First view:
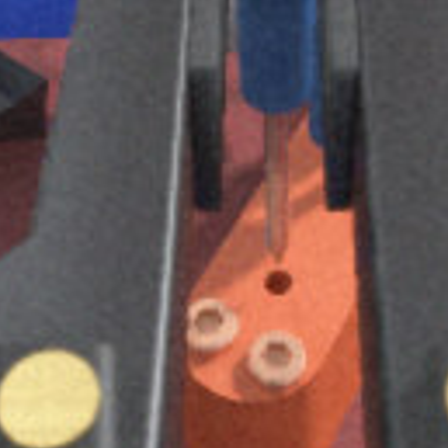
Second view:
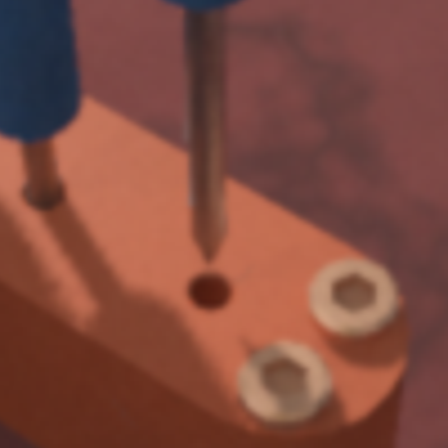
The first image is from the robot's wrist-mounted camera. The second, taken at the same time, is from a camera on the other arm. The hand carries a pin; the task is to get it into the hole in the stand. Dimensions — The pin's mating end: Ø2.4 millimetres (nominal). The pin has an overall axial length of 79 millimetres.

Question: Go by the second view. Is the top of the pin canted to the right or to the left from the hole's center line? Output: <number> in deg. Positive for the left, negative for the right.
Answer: -0.3

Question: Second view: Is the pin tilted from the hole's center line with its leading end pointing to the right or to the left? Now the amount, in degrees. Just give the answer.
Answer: 0.3 deg left

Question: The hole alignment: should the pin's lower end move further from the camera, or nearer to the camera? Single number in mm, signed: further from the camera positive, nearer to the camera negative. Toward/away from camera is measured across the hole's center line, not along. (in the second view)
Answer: 0.0
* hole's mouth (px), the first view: (277, 282)
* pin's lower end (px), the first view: (278, 264)
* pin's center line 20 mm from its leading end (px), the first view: (276, 145)
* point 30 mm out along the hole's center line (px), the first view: (278, 98)
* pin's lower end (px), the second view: (209, 263)
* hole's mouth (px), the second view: (210, 291)
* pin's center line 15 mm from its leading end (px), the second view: (206, 122)
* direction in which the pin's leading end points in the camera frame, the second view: [0.02, 0.56, 0.83]
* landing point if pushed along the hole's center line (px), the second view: (210, 290)
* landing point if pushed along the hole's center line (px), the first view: (277, 282)
